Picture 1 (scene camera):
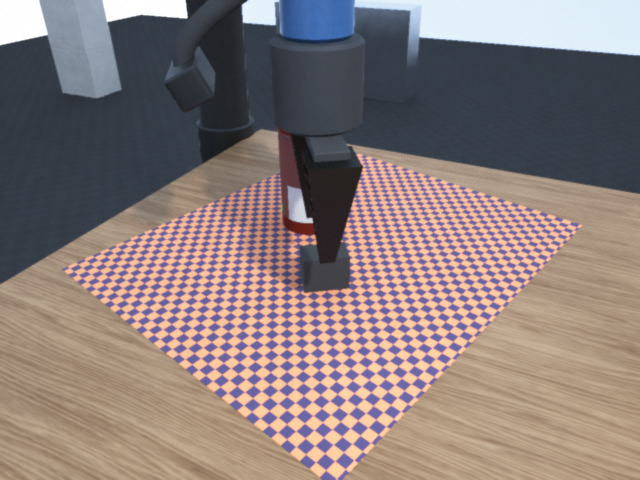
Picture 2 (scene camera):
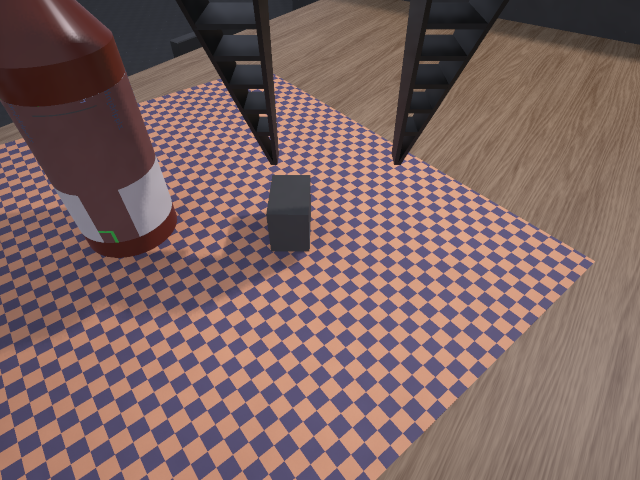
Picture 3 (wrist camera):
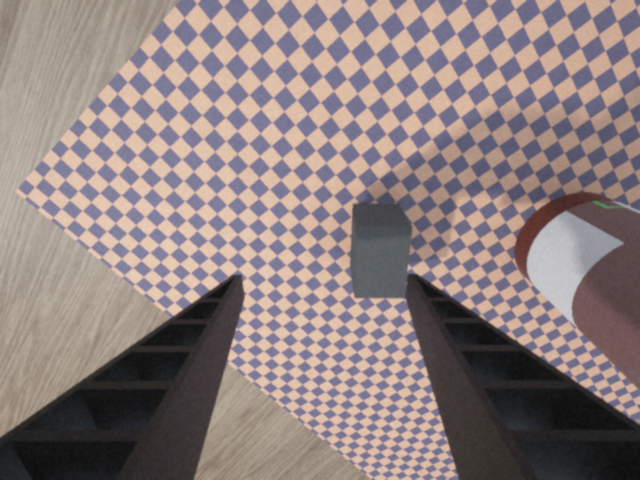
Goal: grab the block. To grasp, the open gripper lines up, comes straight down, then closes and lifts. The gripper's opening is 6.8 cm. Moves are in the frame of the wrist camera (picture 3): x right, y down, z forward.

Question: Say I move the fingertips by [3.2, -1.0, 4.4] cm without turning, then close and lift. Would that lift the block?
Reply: Yes

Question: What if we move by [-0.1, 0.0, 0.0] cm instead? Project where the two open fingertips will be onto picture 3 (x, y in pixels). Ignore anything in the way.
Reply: [241, 286] and [404, 285]

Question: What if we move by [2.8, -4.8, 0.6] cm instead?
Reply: [311, 174] and [467, 173]
